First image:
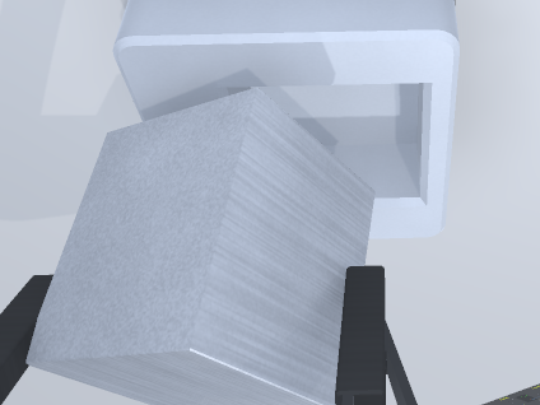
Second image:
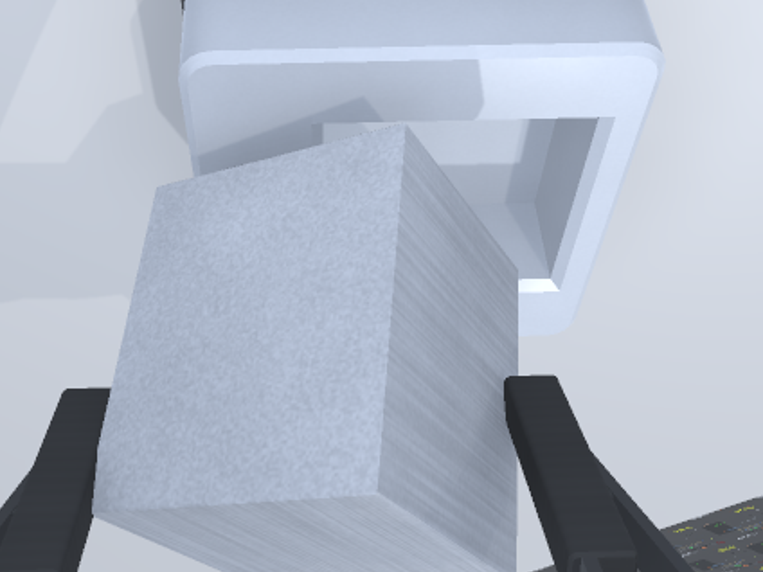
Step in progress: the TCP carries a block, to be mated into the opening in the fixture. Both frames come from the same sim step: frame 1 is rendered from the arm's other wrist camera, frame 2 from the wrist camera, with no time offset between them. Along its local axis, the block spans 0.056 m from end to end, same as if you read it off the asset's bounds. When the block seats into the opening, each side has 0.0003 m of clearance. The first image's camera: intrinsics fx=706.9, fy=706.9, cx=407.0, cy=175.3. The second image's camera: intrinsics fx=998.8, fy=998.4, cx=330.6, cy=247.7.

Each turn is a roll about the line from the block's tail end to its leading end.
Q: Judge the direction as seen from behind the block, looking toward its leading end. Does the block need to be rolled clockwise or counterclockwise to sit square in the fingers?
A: clockwise
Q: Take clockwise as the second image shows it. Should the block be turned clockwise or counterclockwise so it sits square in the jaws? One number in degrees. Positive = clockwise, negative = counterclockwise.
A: 30
